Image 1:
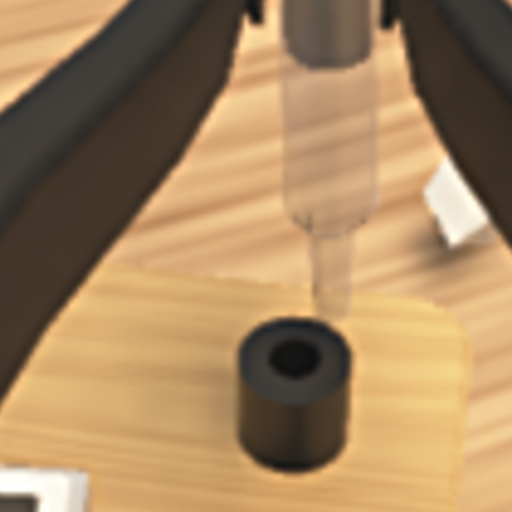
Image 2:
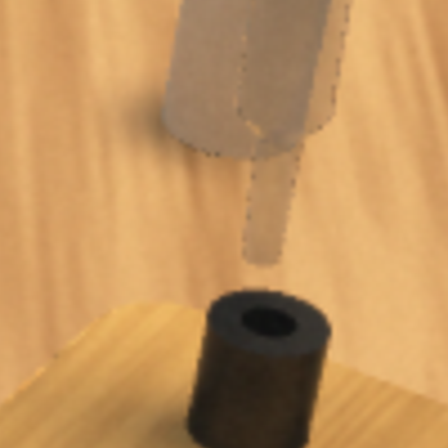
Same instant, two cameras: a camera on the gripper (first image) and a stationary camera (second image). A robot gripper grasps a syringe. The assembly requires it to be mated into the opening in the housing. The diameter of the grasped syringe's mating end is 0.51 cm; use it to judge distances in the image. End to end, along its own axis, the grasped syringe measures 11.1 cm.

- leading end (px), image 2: (261, 256)
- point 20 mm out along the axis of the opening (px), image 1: (297, 242)
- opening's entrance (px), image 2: (269, 322)
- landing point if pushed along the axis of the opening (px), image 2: (253, 296)
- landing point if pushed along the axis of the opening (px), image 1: (330, 338)
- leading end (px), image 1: (331, 311)
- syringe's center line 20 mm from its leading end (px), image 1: (330, 186)

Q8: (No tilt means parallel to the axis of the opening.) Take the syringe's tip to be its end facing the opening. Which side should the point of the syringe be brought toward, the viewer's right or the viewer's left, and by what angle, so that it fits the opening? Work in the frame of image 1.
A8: The viewer's left, 2°

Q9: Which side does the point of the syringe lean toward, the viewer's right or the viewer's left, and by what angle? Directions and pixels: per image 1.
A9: The viewer's right, 2°
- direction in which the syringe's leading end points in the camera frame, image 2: [-0.04, 0.73, 0.68]

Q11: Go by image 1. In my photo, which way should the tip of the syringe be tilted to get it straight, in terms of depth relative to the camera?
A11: Away from the camera

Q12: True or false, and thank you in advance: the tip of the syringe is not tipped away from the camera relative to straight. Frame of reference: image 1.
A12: True
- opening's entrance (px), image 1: (294, 359)

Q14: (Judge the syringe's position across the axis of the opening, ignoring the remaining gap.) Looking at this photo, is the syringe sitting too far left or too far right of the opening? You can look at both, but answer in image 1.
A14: It's sitting too far right.

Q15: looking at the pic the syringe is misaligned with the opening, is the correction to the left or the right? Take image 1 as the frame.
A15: to the left

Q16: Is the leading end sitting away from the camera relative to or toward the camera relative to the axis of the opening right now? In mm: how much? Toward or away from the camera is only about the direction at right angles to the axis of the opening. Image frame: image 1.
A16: 3.3 mm away

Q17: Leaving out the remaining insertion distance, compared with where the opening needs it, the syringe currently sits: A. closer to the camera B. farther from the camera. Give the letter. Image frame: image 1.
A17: B
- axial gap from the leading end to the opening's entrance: 4.9 mm
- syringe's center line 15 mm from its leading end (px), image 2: (280, 132)
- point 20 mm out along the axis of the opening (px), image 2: (303, 155)
